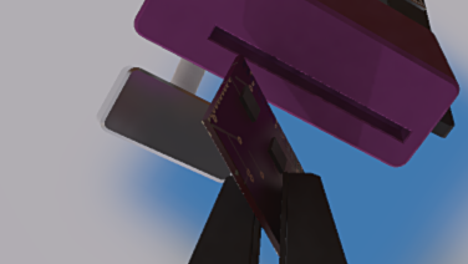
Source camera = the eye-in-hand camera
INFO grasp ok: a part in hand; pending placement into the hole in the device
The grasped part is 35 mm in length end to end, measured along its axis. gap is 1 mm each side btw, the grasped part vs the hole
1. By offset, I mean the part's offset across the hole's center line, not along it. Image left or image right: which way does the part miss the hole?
Image left
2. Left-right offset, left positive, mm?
5.8 mm
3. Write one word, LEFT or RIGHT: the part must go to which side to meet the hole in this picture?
RIGHT
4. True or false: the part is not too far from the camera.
False
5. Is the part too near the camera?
No
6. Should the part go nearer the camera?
Yes
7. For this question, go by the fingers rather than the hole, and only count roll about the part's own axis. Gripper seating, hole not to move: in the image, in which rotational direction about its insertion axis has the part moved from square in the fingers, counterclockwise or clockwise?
Counterclockwise
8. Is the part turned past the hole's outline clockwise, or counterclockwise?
clockwise
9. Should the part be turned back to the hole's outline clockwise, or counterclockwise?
counterclockwise
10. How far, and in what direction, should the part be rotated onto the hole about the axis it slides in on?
33.2 degrees counterclockwise
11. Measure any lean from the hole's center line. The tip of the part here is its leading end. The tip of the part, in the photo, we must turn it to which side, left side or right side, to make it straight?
left
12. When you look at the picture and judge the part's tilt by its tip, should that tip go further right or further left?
The tip should go further left.
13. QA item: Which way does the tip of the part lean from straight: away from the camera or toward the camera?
The tip leans 3.1° away from the camera.
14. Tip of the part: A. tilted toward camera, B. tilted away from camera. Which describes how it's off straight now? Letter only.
B
